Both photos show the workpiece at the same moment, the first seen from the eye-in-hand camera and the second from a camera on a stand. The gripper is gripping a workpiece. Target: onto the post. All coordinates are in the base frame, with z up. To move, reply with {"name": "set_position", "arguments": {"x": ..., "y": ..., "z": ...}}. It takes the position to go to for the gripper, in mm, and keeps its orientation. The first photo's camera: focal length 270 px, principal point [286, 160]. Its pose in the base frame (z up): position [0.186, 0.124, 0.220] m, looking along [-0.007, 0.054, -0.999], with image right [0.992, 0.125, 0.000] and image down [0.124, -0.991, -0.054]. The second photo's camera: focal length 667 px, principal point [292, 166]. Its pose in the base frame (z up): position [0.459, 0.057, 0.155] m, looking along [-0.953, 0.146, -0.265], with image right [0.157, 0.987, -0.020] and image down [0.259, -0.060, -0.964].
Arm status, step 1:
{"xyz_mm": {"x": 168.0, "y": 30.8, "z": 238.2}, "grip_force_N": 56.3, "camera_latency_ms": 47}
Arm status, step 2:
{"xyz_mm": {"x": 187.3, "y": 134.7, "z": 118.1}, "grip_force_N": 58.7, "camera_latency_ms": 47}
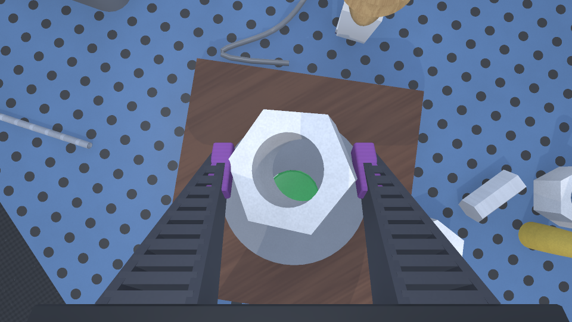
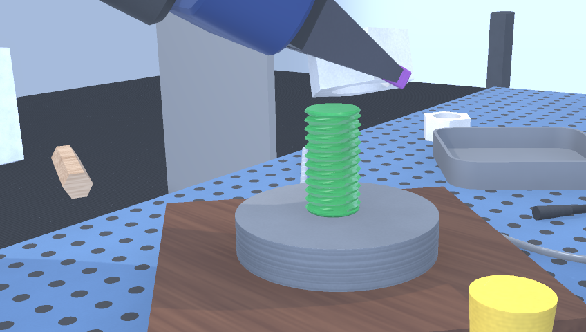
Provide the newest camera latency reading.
47 ms
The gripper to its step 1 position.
{"name": "set_position", "arguments": {"x": 168.0, "y": 30.8, "z": 238.2}}
